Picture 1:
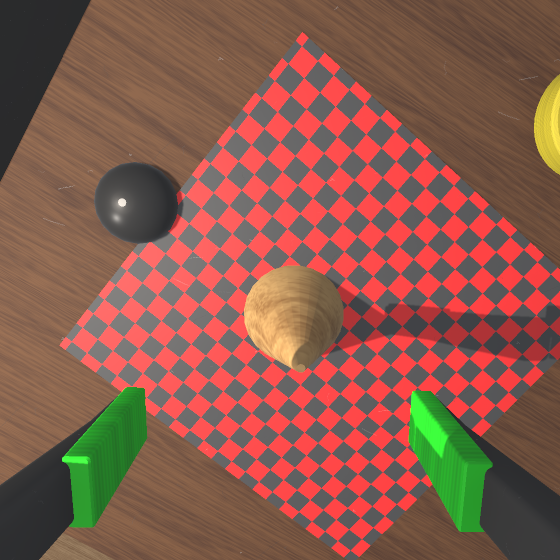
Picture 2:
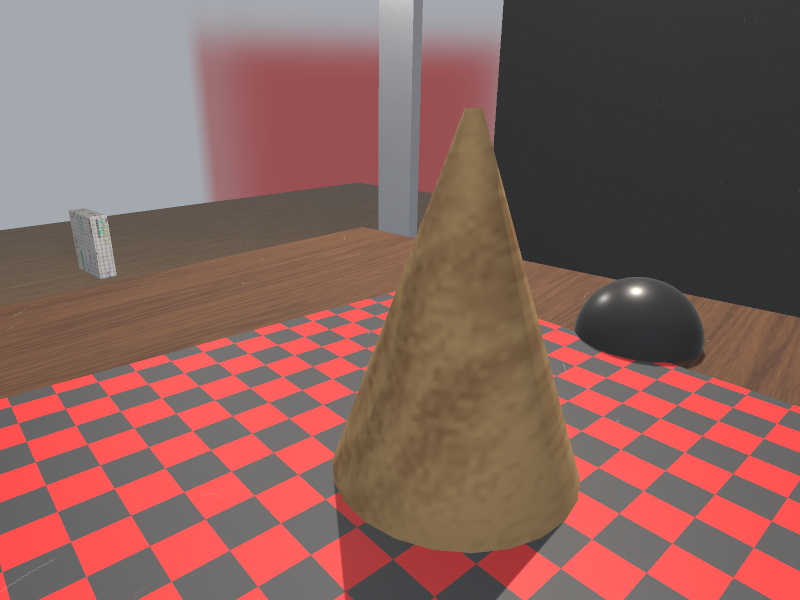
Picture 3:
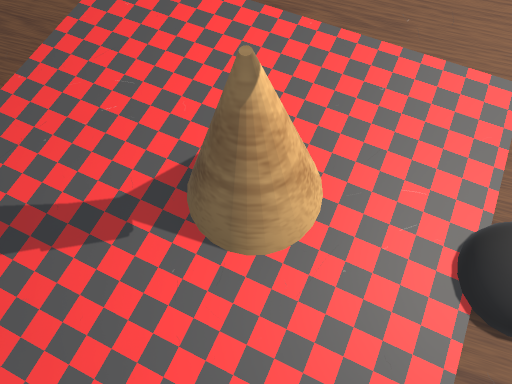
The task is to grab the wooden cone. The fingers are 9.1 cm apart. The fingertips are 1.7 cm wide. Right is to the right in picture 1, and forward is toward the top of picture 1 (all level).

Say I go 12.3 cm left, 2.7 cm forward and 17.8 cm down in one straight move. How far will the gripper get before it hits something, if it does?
All the way
